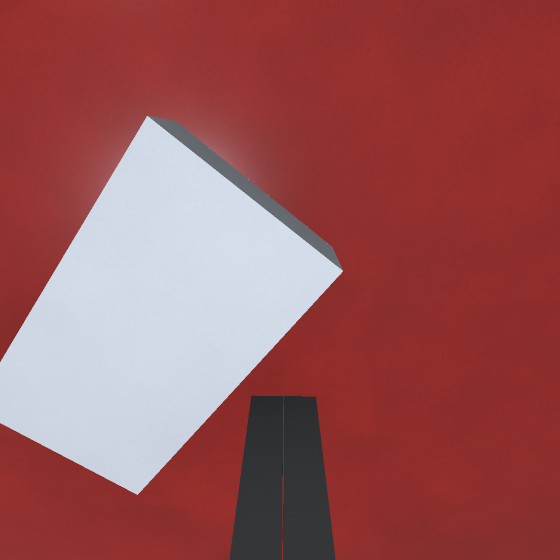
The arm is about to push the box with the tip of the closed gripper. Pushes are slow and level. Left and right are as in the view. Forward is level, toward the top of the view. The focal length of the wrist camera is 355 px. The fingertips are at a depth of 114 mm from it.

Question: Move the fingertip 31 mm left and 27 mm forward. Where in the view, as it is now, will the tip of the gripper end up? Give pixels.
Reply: [179, 349]

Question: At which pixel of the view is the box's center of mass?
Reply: [155, 326]

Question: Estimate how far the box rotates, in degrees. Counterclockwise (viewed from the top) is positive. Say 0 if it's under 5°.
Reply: 0

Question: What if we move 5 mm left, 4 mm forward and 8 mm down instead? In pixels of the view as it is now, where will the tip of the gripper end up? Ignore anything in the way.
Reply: [267, 394]

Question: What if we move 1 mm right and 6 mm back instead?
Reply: [286, 436]
